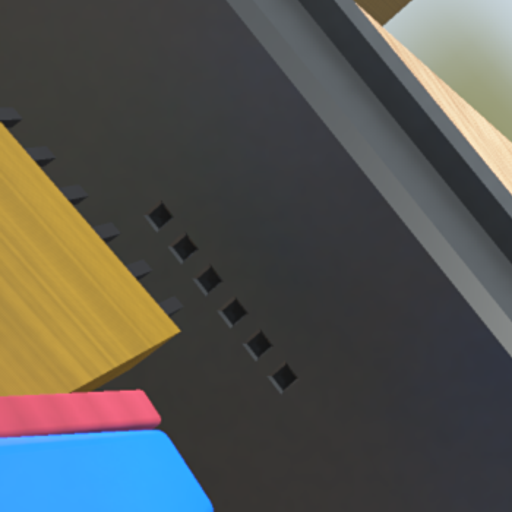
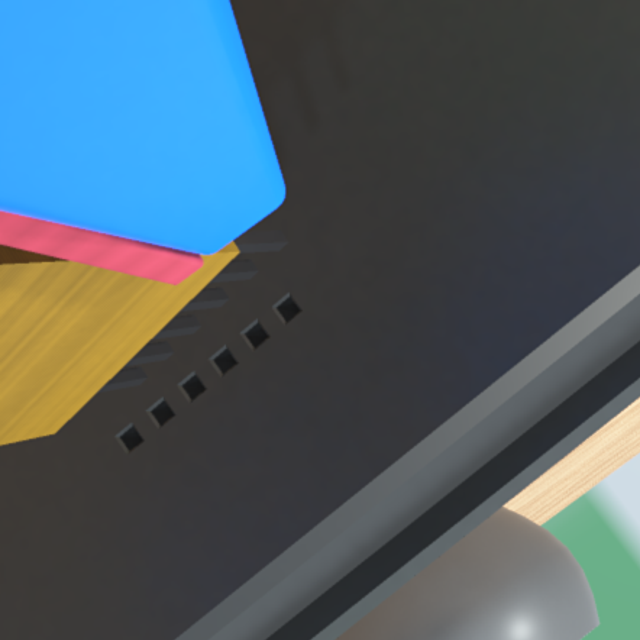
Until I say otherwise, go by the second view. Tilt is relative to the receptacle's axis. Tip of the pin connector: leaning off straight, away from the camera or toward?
Toward

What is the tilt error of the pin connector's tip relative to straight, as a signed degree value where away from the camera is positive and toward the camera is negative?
-11.7°

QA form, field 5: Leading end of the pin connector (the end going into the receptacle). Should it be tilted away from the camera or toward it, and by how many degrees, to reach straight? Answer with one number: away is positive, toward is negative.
11.7°

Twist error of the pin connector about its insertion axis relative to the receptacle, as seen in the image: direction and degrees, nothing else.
clockwise 3.9°

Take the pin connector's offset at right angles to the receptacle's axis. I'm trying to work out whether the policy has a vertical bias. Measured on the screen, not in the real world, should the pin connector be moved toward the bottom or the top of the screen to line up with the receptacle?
Bottom

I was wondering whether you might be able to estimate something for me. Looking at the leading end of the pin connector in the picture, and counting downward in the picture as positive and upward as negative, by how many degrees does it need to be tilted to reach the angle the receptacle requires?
+12.9°

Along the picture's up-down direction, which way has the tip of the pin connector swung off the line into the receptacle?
Upward

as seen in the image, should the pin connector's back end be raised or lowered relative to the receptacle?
it should be raised.

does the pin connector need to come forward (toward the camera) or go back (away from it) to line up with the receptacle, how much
back, 5.1 mm
